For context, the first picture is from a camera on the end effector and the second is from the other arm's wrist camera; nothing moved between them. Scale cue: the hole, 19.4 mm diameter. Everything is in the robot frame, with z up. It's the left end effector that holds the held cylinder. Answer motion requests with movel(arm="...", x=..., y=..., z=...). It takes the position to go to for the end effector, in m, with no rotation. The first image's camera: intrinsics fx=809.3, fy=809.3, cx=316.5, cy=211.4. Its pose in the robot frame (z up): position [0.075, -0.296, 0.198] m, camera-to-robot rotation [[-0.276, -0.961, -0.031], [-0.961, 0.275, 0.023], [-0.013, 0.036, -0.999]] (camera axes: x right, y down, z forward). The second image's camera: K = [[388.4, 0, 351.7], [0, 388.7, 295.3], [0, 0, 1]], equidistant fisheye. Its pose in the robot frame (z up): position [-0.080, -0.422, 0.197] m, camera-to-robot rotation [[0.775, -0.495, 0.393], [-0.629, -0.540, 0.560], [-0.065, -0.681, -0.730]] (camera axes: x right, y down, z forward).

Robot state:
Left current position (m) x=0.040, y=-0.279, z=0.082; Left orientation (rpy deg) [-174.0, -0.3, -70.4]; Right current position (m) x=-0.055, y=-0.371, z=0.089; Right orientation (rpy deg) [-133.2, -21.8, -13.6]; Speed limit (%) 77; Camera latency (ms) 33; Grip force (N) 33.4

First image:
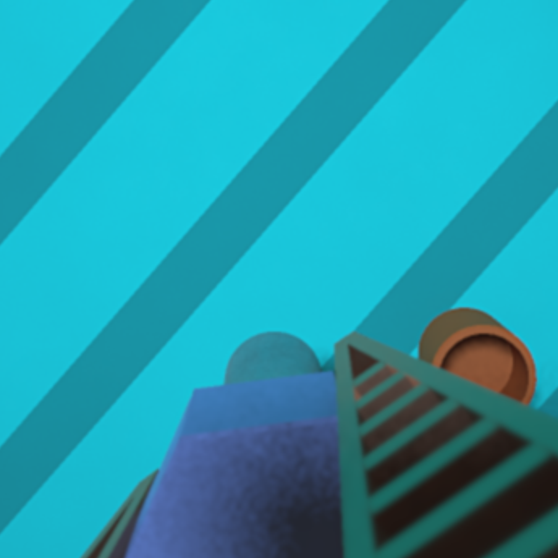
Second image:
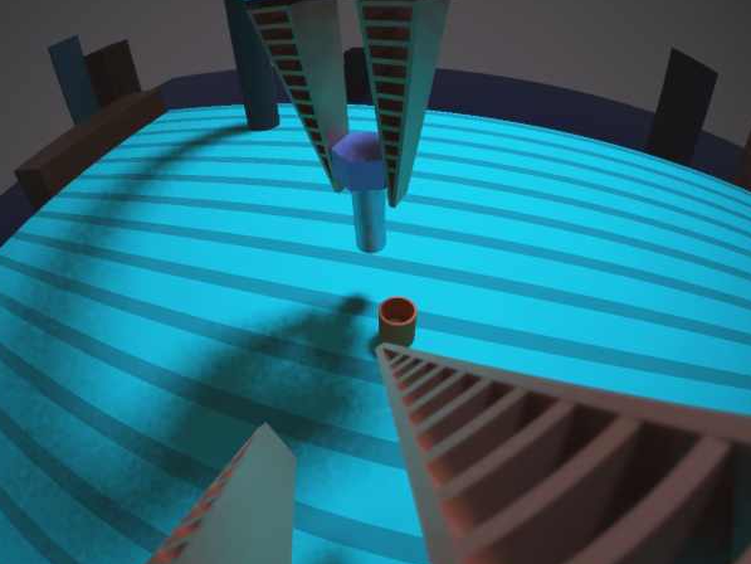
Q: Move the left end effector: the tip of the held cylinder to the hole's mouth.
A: movel(arm="left", x=0.024, y=-0.320, z=0.067)
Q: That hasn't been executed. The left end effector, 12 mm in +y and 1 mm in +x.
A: movel(arm="left", x=0.041, y=-0.267, z=0.082)
